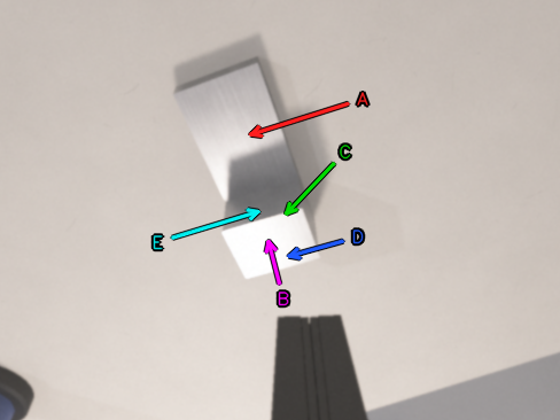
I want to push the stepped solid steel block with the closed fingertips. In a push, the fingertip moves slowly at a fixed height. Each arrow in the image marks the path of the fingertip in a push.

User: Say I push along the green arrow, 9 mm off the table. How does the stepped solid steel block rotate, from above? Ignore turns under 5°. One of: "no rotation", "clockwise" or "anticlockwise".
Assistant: clockwise
